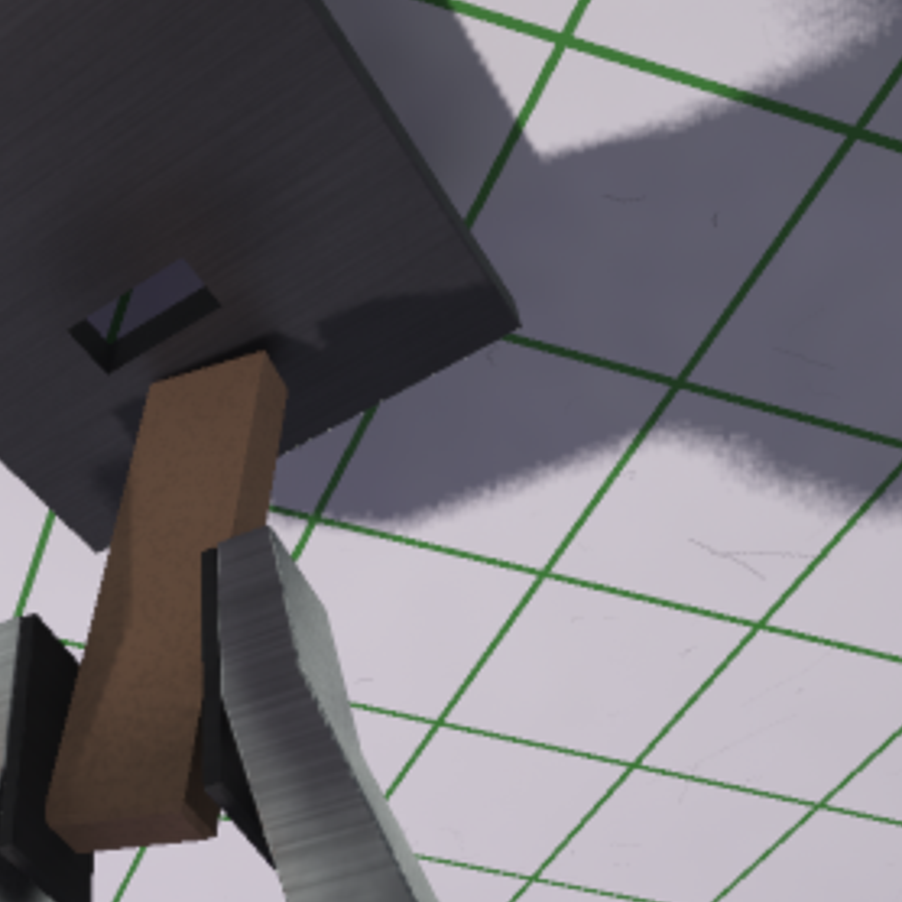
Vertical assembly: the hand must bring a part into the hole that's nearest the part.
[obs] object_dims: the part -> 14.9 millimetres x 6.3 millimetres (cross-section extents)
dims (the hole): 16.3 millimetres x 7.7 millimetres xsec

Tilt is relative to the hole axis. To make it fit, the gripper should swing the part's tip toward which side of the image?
Left
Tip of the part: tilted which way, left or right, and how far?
9° to the right
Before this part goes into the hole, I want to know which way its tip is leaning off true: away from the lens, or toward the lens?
Toward the lens
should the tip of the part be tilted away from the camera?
yes
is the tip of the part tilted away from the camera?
no
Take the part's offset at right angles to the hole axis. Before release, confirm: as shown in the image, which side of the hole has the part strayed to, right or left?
Right
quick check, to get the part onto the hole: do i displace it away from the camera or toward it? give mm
toward the camera, 8 mm
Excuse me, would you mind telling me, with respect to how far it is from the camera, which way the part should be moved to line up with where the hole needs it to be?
Nearer the camera
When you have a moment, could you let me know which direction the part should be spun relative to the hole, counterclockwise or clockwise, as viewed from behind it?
Counterclockwise
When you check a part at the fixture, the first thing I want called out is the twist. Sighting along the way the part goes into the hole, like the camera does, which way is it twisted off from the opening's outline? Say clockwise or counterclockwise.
clockwise
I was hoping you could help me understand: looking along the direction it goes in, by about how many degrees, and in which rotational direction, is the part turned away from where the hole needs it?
8° clockwise
